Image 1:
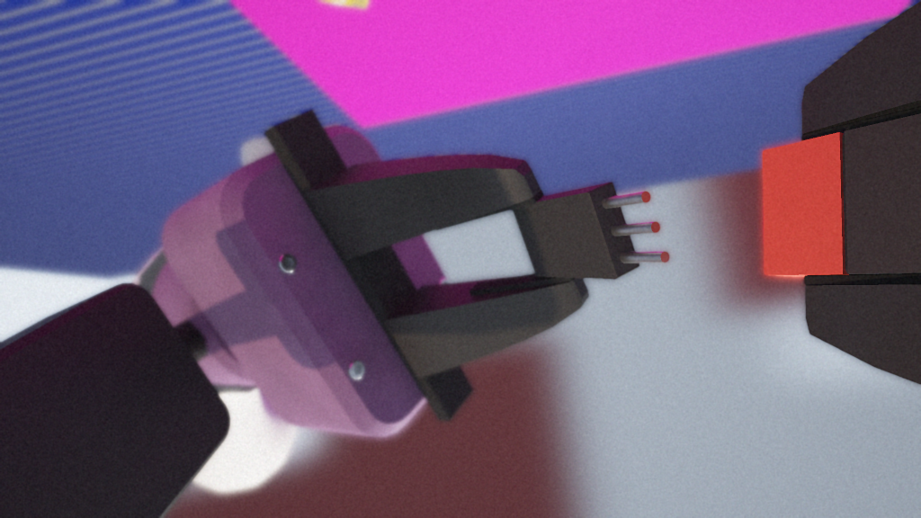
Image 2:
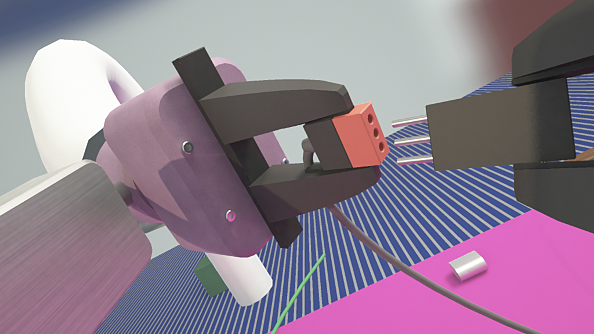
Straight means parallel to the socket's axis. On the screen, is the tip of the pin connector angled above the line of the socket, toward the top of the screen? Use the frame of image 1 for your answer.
No
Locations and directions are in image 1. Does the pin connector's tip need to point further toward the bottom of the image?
No
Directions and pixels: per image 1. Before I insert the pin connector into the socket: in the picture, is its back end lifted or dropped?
Lifted
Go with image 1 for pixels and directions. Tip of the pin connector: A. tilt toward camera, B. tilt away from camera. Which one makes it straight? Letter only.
B
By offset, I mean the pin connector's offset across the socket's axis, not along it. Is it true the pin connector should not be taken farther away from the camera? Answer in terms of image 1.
No
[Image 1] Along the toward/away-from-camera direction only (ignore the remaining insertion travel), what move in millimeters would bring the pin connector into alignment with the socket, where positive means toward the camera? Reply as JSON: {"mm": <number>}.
{"mm": -12.3}
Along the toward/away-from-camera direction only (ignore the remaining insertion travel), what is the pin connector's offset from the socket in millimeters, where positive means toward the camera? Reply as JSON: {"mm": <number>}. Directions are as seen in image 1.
{"mm": 12.3}
